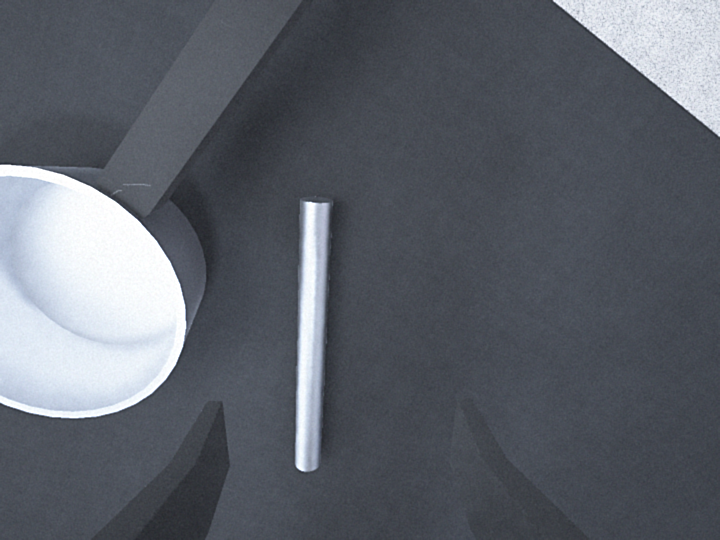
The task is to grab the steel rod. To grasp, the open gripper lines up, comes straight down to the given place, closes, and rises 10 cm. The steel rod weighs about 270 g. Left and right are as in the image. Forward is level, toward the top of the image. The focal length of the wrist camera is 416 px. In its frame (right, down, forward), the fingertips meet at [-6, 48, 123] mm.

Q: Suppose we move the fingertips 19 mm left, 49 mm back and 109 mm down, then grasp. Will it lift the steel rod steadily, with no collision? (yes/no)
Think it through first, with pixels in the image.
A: Open fingertips: [251, 367] and [367, 366]
Their height above the table: 5 mm
Way in: clear.
The fingers overlap it by 11 mm from their tips.
Width at the pads: 16 mm
Once gripped, the pads press on it head-on.
Weight: about 270 g
Center of mass: [311, 346], 15 mm horizontally from the middle of where it's gripped
The pads can hold that.
Answer: yes

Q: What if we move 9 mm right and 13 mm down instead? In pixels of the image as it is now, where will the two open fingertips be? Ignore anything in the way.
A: [266, 403] and [470, 401]

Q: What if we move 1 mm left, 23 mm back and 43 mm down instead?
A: [257, 403] and [420, 401]

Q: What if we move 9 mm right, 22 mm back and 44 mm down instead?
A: [283, 400] and [444, 398]

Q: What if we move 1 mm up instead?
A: [225, 436] and [453, 433]
